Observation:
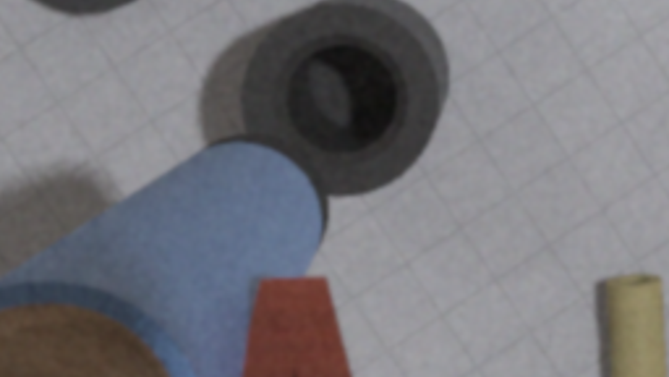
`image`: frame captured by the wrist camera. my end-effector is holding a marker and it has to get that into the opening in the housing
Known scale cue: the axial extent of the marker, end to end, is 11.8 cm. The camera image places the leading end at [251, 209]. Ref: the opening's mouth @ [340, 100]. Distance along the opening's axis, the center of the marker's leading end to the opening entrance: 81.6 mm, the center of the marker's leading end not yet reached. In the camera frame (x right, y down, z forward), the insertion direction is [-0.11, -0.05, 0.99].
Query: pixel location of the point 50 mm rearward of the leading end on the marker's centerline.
[166, 303]

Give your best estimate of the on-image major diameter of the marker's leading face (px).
138 px

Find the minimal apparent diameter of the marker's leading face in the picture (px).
132 px

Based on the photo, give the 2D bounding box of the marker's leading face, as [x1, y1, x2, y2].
[181, 142, 319, 276]

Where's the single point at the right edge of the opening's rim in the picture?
[396, 99]

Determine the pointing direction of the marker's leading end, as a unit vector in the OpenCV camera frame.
[-0.16, 0.01, 0.99]

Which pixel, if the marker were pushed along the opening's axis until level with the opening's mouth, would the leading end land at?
[346, 101]

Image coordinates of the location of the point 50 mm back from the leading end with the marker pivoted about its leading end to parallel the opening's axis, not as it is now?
[126, 350]

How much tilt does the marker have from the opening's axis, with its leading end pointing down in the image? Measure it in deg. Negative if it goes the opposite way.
+4

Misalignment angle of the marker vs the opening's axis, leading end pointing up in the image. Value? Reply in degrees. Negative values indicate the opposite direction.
-4

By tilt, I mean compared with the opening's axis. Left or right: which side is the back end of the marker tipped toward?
Right
